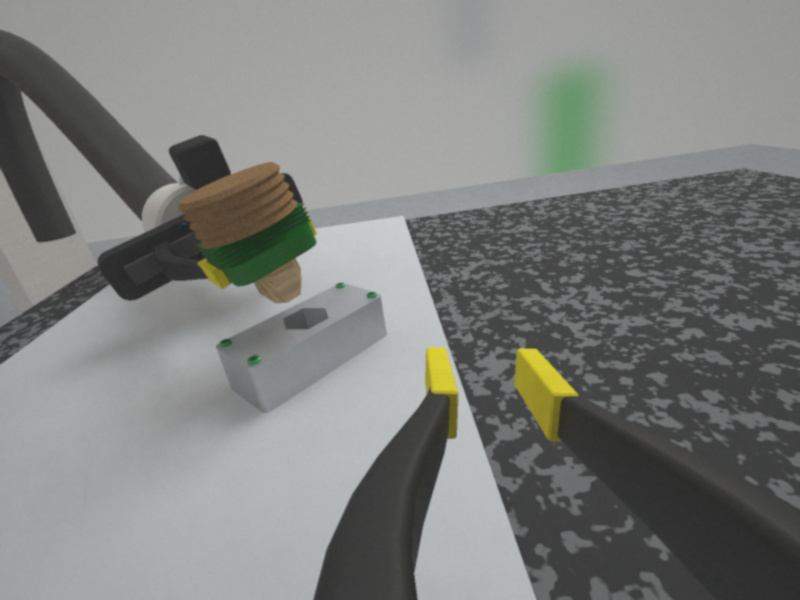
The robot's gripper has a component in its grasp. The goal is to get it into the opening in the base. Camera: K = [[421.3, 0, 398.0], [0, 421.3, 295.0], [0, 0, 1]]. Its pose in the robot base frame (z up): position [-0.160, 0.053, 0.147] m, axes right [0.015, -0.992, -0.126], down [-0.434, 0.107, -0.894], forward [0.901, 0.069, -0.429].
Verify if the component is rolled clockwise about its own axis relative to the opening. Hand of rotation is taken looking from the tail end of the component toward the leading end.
Yes
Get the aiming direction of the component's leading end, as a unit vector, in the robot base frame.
[0.08, -0.19, -0.98]
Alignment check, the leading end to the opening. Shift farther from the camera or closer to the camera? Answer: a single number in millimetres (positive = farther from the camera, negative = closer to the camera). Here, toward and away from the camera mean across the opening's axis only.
-9.4
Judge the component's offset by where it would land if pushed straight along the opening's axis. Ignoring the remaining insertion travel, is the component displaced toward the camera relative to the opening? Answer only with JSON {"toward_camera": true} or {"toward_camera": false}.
{"toward_camera": false}
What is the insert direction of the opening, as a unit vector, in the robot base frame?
[0.00, 0.00, -1.00]
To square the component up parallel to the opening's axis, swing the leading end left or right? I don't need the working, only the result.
Left
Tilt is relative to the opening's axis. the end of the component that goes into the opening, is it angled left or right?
right
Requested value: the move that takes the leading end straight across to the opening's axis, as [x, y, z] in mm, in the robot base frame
[-6.8, -9.0, 0.0]
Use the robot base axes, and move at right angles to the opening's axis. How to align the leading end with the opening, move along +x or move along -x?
-x
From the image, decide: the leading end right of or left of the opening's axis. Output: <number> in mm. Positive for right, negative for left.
-6.2
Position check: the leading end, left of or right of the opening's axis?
Left
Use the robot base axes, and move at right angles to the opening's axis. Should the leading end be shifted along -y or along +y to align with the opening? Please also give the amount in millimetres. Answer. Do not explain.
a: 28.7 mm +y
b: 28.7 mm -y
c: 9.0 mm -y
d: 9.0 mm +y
c
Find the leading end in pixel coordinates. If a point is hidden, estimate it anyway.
(288, 295)
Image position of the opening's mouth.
(305, 318)
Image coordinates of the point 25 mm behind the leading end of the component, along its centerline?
(270, 260)
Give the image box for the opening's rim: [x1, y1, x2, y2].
[283, 307, 328, 329]
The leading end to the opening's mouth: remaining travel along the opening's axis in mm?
13.5 mm
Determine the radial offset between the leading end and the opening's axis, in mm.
11.2
